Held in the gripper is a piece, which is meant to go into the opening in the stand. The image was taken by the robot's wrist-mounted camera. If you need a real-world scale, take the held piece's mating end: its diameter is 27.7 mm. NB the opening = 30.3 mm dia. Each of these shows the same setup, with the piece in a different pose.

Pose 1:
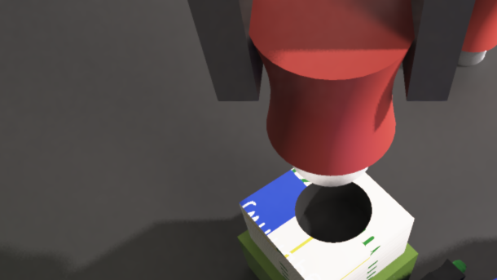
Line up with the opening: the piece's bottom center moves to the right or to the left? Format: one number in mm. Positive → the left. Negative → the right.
-0.9

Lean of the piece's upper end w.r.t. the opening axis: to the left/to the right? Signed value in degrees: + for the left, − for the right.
-1
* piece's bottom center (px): (330,153)
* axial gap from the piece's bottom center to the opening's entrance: 29.0 mm

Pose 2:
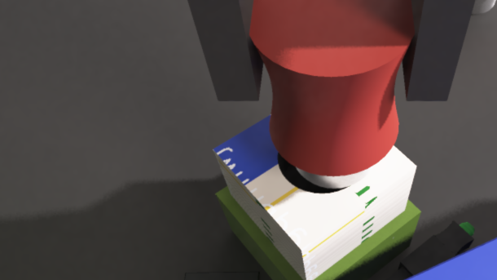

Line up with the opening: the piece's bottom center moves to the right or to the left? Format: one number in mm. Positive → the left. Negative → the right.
+3.9

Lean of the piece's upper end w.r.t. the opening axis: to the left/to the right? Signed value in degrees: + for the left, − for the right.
0
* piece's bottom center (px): (334,155)
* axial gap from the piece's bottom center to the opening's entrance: 0.2 mm

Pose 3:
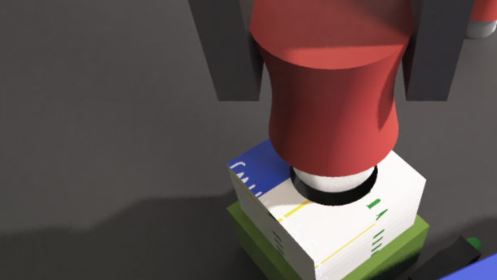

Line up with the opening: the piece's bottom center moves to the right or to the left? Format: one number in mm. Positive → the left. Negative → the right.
0.0

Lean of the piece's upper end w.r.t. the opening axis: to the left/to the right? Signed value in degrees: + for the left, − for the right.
0
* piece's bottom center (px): (333,160)
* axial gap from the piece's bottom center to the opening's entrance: 4.9 mm

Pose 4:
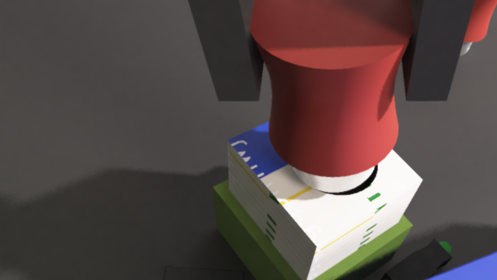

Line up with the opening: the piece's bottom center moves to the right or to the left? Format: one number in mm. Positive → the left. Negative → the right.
-0.7

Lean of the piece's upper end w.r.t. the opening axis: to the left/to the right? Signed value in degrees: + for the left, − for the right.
+10
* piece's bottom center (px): (333,160)
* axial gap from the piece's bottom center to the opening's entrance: 4.5 mm

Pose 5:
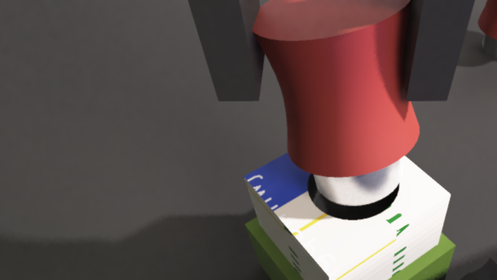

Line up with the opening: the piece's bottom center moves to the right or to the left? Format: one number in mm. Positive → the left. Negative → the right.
+2.0

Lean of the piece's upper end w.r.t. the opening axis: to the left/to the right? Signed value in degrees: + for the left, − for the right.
+7
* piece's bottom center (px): (359,177)
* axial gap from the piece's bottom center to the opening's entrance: 3.8 mm

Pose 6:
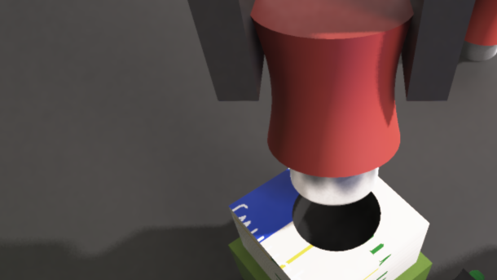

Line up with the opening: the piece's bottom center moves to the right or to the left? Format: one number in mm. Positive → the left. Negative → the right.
-0.7

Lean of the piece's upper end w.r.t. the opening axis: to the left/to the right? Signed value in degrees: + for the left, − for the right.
0
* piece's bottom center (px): (334,177)
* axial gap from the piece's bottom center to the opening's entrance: 12.3 mm

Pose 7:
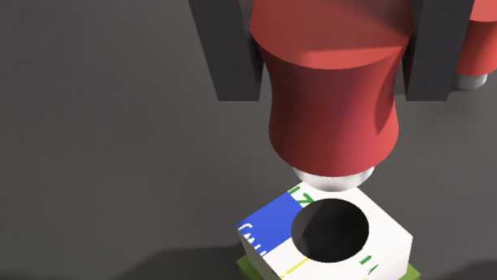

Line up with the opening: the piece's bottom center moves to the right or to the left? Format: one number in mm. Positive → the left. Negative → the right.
+3.3

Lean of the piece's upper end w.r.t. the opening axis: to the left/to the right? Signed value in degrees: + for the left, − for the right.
-2
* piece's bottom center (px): (333,160)
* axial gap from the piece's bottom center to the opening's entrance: 30.8 mm

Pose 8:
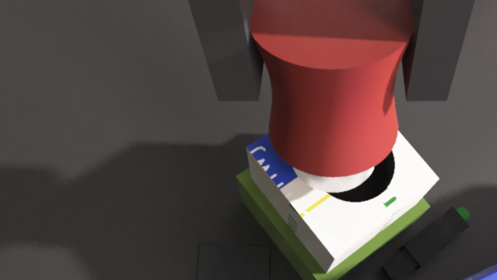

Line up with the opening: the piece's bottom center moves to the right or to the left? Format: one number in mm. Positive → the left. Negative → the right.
-6.4

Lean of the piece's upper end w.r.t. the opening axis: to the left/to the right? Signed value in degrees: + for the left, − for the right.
+11
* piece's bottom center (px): (333,160)
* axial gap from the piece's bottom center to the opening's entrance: 6.7 mm
